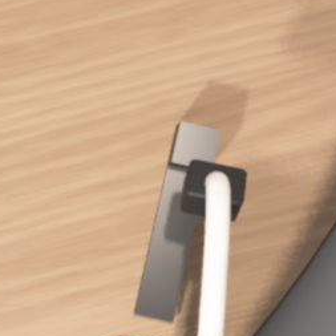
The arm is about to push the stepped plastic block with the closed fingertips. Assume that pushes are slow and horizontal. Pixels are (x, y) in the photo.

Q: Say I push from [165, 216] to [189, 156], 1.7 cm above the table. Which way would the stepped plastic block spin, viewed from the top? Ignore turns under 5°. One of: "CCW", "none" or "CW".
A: none
